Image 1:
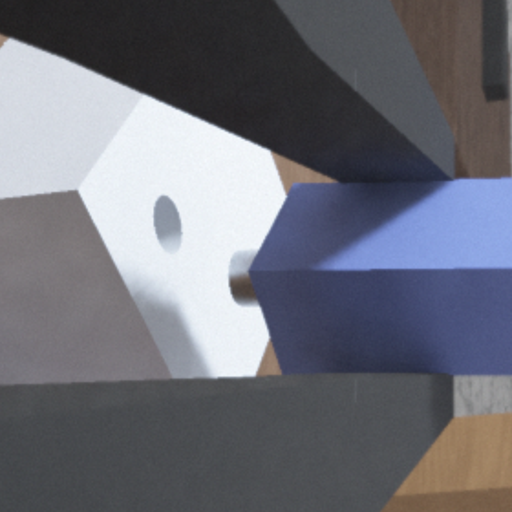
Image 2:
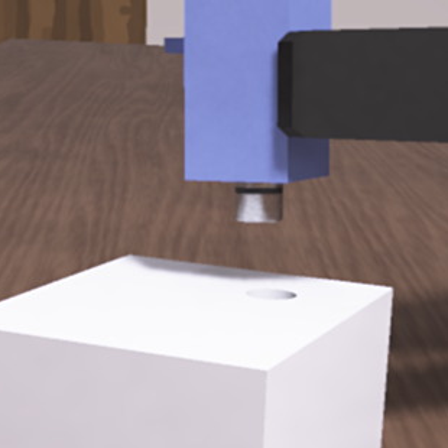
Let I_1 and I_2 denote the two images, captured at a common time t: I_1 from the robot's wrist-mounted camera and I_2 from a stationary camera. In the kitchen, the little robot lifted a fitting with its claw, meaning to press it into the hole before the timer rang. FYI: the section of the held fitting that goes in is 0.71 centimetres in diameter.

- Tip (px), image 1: (239, 278)
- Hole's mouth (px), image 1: (168, 224)
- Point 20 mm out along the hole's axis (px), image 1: (322, 207)
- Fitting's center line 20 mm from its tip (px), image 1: (398, 276)
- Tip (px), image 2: (258, 219)
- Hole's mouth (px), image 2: (271, 294)
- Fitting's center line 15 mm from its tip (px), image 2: (259, 115)
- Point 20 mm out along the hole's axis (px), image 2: (278, 154)
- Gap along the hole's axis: 9.4 mm
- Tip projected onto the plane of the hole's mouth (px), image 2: (255, 282)
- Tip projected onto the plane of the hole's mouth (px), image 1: (167, 285)

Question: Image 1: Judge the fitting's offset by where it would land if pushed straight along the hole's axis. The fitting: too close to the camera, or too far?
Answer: Too close

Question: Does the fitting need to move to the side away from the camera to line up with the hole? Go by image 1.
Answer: Yes

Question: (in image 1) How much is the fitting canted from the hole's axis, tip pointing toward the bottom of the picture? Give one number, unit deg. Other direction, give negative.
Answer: -5

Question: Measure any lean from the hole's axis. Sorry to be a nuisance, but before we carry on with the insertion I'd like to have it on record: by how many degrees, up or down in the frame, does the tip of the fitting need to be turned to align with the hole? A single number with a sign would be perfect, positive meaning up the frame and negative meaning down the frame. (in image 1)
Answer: -5°

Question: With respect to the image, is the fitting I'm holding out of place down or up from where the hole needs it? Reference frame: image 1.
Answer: down
